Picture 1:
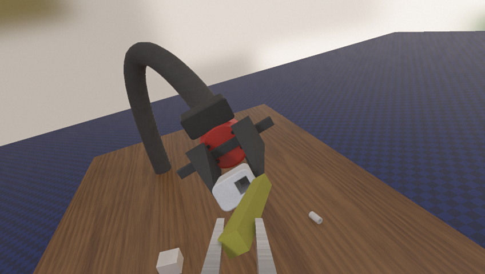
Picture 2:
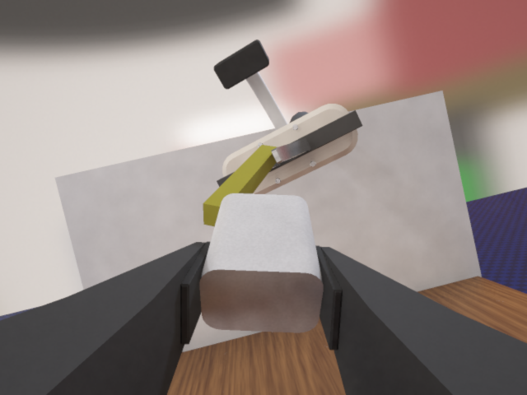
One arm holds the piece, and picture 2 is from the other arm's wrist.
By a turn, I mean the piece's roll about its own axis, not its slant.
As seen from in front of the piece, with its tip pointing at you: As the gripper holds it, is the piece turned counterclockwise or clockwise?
Clockwise
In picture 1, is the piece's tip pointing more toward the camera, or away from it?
Away
